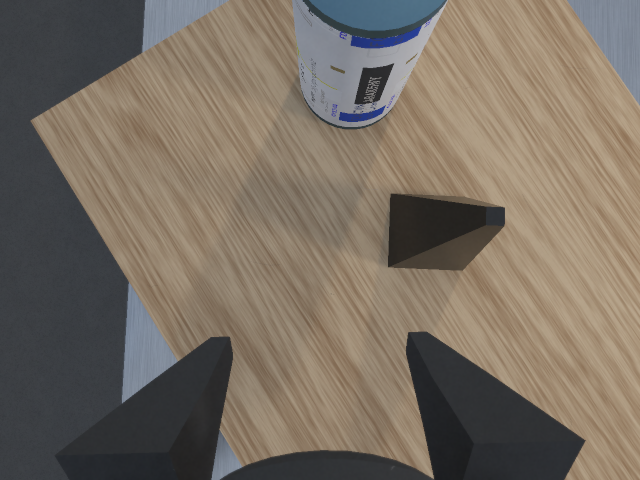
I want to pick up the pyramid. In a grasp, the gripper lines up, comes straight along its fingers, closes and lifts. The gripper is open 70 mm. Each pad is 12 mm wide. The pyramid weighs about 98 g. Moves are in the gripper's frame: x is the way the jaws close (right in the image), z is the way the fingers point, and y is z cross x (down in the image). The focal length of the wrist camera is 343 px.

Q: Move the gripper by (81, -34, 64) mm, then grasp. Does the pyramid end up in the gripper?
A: Yes

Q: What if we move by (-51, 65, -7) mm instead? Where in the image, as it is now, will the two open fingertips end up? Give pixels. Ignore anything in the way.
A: (138, 463) and (288, 458)

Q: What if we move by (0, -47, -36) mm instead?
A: (174, 308) and (461, 301)

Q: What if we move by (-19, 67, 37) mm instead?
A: (227, 386) and (347, 383)

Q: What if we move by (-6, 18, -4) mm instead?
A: (221, 385) and (390, 381)
